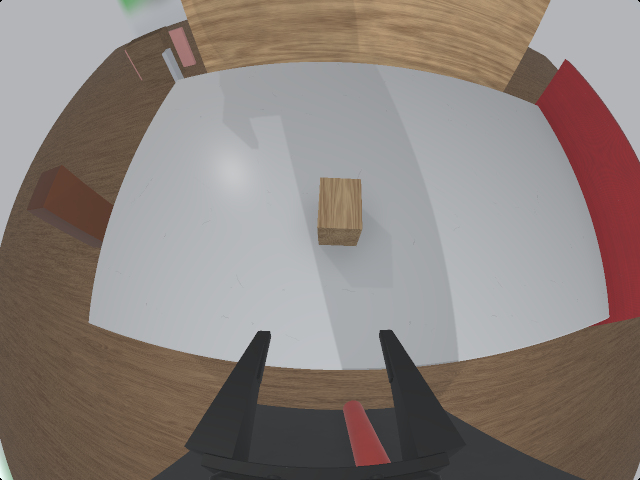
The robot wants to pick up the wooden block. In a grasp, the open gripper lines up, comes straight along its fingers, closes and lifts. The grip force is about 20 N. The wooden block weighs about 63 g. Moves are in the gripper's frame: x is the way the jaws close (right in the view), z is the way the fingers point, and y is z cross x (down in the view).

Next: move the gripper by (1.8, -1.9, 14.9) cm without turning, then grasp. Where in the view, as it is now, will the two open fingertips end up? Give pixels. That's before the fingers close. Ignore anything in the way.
(312, 214) and (370, 214)

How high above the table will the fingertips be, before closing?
1.7 cm

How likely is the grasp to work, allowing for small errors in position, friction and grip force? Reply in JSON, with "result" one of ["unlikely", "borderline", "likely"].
{"result": "likely"}

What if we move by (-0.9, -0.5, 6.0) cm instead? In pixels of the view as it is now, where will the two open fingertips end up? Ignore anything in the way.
(272, 271) and (353, 270)

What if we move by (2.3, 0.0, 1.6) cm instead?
(311, 316) and (409, 312)

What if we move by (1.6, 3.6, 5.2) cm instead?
(306, 318) and (381, 316)

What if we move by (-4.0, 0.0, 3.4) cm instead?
(224, 295) and (311, 298)
